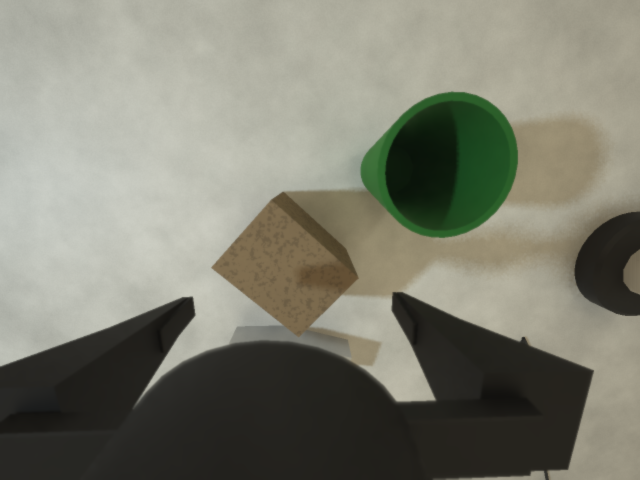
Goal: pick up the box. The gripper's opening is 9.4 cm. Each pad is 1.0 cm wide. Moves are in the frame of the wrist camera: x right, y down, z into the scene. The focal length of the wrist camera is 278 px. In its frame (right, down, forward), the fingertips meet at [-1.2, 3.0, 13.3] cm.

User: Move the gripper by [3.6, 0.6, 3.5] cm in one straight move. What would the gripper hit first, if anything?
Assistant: Nothing

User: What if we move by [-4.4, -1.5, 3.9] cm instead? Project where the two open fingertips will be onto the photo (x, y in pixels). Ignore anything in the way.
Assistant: [152, 266] and [305, 263]

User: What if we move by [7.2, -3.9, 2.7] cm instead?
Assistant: [342, 226] and [504, 223]

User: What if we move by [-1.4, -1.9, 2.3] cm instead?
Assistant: [188, 261] and [357, 258]

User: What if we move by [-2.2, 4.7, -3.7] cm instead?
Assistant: [79, 471] and [355, 461]
